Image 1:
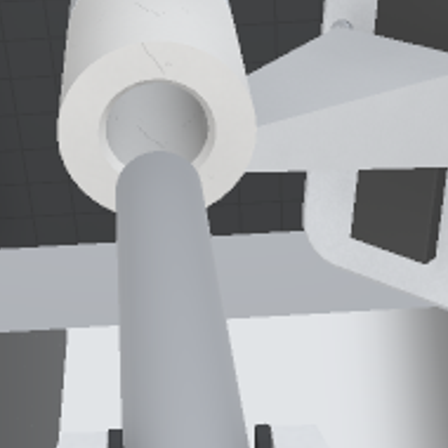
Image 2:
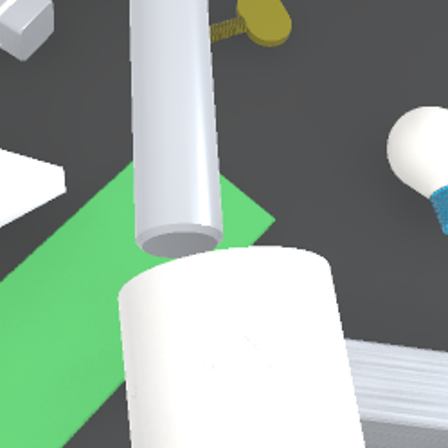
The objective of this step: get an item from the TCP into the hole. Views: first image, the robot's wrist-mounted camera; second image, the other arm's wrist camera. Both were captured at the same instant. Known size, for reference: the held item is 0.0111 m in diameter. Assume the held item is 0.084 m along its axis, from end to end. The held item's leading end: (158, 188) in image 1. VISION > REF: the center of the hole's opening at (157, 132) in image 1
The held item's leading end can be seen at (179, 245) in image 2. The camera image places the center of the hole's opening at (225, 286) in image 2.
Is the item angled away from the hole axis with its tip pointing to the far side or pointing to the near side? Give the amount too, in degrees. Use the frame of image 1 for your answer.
4° to the far side
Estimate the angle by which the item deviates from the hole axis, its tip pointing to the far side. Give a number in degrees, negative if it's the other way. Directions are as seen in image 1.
4
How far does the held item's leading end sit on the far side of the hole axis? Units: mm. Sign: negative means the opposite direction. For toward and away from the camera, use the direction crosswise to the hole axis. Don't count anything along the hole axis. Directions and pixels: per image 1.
5
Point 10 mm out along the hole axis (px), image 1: (159, 169)
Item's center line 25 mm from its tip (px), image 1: (168, 287)
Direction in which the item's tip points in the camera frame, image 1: [-0.05, -0.29, 0.96]
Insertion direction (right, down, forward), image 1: [-0.03, -0.36, 0.93]
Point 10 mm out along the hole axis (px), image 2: (214, 211)
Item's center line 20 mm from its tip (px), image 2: (173, 105)
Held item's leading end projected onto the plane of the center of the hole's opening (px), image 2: (185, 290)
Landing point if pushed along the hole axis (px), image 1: (157, 165)
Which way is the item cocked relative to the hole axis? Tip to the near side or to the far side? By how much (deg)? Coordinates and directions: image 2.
1° to the far side
